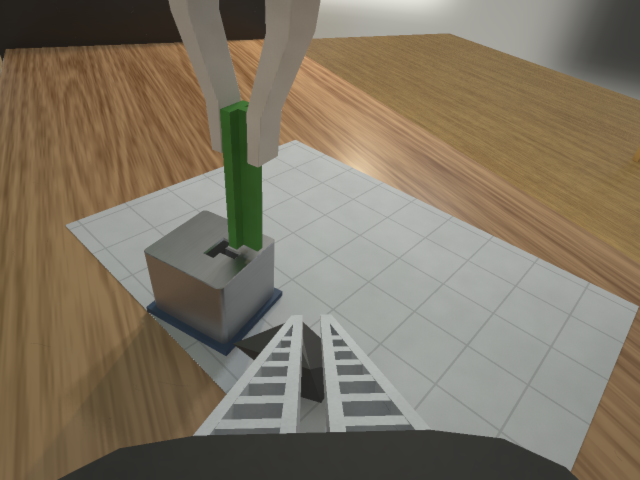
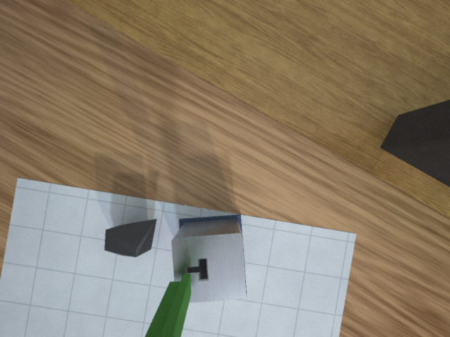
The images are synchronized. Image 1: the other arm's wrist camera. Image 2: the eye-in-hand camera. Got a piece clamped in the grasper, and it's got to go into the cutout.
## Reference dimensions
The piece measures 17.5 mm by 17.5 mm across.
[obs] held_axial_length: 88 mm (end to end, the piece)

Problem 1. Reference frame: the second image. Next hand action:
Twist the piece 3 degrees anticlockwise, as seen from its rear end. Move the piece 9.6 mm to the right and 11.7 mm nearer to the camera. Then guide it straight in.

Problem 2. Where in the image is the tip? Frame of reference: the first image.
(249, 244)

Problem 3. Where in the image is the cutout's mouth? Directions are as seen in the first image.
(225, 250)

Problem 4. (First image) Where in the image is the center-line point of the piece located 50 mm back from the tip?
(247, 174)

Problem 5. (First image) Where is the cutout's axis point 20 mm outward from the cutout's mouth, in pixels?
(223, 225)

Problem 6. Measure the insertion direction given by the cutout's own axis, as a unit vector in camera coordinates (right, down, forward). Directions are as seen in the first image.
[-0.08, 0.80, 0.60]

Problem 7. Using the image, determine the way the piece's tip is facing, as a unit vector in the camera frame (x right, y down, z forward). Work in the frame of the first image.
[-0.08, 0.80, 0.60]

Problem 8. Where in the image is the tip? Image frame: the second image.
(180, 284)

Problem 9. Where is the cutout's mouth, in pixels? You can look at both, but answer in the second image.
(196, 270)

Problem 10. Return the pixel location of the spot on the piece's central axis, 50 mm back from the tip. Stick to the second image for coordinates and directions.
(162, 334)

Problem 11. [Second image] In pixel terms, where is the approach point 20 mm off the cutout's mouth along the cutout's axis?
(193, 283)

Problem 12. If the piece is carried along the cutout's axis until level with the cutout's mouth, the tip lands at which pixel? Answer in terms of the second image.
(181, 280)

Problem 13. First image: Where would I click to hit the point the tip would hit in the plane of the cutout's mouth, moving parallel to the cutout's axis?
(249, 251)
